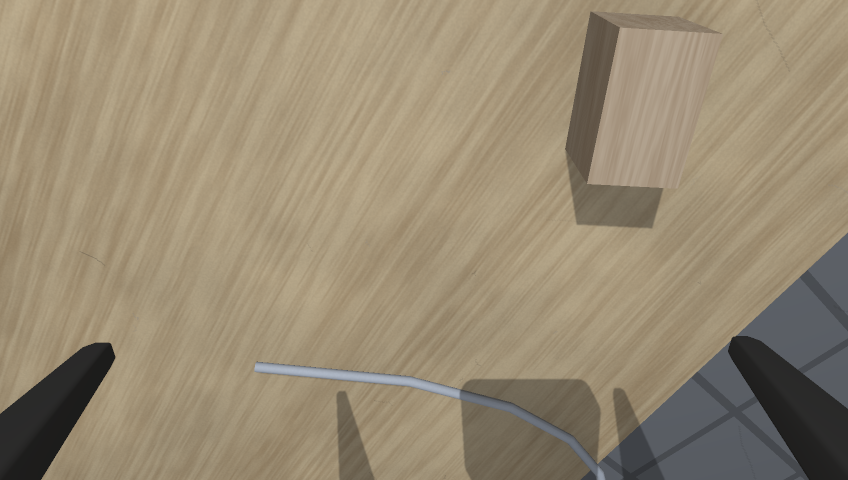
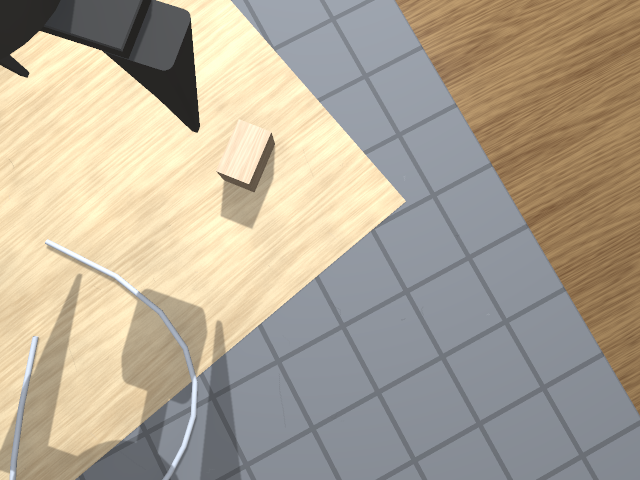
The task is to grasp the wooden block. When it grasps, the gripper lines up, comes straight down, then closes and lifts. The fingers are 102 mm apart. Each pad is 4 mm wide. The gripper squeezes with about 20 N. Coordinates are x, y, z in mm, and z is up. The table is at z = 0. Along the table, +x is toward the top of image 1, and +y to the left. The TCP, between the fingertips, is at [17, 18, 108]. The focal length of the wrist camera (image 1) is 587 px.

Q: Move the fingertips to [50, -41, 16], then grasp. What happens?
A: It's held firmly, and lifts cleanly.

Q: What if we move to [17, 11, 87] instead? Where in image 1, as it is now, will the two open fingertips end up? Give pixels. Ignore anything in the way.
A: [199, 281] and [717, 276]

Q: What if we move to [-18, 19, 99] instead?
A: [175, 453] and [662, 448]

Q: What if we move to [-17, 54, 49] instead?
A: [112, 309] and [475, 306]

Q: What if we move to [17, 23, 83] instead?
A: [148, 270] and [651, 266]
